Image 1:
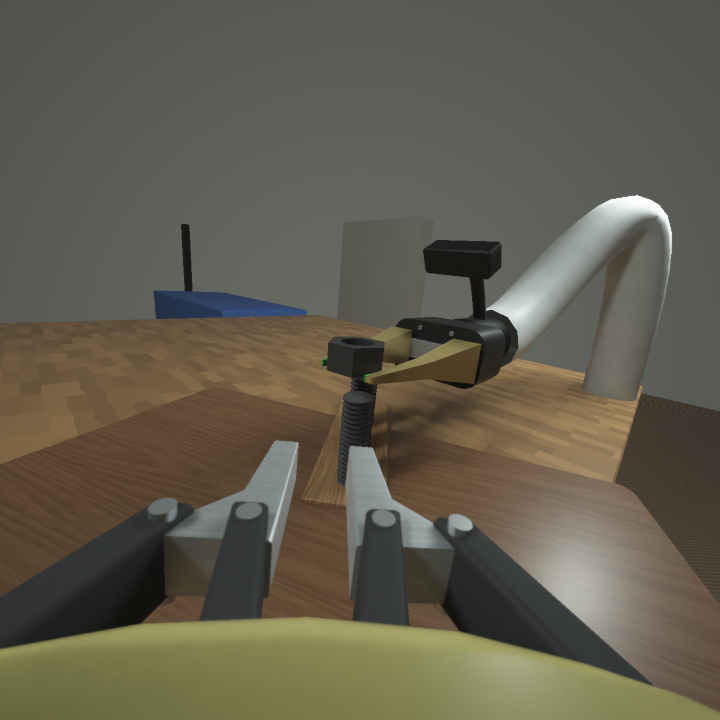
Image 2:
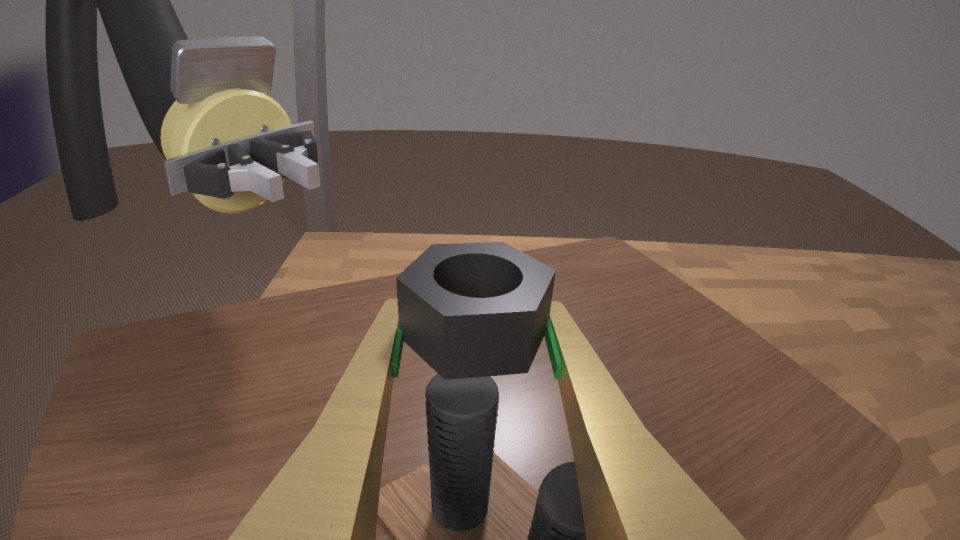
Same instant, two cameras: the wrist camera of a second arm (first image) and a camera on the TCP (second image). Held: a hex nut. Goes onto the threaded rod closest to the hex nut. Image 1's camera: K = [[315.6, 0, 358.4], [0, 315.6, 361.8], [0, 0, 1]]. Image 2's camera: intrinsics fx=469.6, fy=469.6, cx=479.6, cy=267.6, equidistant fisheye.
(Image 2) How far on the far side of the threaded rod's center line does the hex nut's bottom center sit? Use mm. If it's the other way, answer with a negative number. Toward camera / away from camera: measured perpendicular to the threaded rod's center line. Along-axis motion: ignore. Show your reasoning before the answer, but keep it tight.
Image 2: bottom at [475, 334], threaded rod at [462, 389]
Image 1: bottom at [355, 369], threaded rod at [358, 396]
Let g be the gap along the axis, d the offset away from image 2's camera, and s the offset to the right in image 2
s ≈ 3.3 mm
In image 2 it looks 16.5 mm out along the axis: 0.72 g + 0.69 d - 0.01 s = 16.5
In image 1 it looks 19.3 mm out along the axis: 0.93 g - 0.26 d + 0.25 s = 19.3
Solving: g = 20.6 mm, d = 2.5 mm
=> 2.5
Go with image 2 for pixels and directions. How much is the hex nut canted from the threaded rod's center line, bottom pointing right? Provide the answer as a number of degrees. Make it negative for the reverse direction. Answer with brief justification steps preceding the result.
Bottom at [475, 334]
20 mm back along its center line: [478, 275]
If it were straight, that would be at [478, 275]
The difference has a component of 0.0 px left
At about 3.67 px/mm, that's 0.0 / 3.67 = 0.0 mm
Its upper end leans asin(0.0 / 20) = 0° that way
=> 0
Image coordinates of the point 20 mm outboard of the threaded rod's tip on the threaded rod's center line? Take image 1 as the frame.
[360, 370]
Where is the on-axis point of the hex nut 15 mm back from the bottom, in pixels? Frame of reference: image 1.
[357, 349]
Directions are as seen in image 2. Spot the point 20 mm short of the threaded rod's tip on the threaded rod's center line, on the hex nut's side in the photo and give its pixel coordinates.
[463, 339]
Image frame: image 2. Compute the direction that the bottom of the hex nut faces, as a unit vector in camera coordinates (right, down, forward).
[-0.04, 0.88, 0.48]
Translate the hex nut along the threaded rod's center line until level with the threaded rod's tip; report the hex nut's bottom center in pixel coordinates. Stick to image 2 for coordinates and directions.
[473, 384]
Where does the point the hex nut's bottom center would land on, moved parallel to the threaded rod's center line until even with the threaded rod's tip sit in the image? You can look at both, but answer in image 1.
[353, 395]
